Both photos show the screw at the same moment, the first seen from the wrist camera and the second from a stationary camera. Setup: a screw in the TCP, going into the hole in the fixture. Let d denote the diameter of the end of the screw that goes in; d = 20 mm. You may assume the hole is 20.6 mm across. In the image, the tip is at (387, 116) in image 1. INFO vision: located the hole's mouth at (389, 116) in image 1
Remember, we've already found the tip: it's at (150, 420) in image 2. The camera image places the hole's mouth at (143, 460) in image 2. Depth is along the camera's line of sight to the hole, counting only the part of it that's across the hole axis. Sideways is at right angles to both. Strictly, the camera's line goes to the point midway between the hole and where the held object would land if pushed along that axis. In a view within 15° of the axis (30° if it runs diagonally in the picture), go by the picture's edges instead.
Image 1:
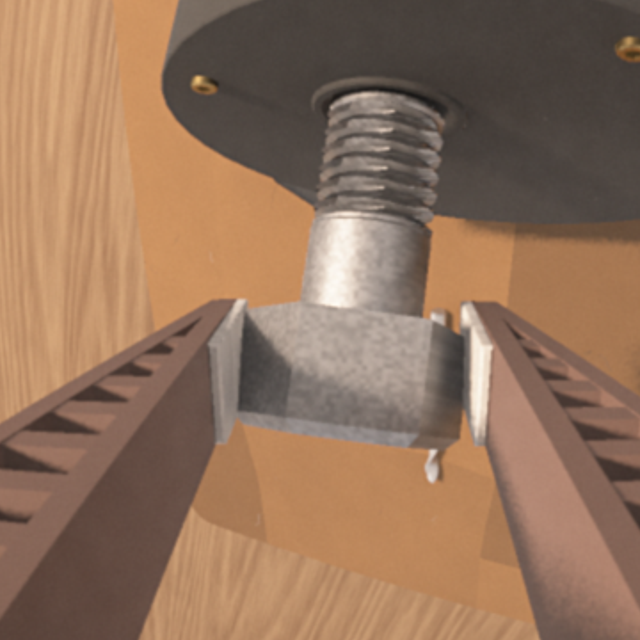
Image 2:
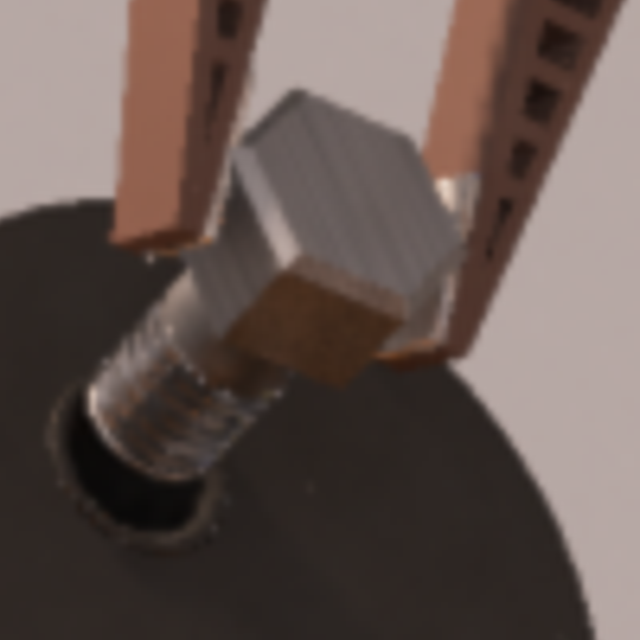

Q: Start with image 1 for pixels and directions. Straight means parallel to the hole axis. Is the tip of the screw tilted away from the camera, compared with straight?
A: Yes
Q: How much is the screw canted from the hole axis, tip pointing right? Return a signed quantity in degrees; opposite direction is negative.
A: 1
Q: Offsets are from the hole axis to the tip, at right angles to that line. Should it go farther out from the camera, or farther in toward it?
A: Farther out from the camera, 5 mm.
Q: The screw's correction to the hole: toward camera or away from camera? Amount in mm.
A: Away from camera, 5 mm.
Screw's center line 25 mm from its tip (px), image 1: (367, 259)
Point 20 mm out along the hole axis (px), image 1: (375, 225)
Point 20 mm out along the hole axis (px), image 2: (220, 383)
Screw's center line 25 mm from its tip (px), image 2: (245, 317)
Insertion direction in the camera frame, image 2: [-0.55, 0.59, 0.60]
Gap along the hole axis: 2 mm
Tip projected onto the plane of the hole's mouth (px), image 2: (142, 428)
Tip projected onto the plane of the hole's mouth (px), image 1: (388, 105)
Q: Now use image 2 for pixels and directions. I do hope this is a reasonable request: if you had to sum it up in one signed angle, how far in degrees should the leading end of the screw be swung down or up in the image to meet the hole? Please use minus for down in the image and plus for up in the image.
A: +2°
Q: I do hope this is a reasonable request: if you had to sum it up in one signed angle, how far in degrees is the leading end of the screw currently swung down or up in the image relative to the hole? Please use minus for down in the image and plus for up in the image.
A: -2°
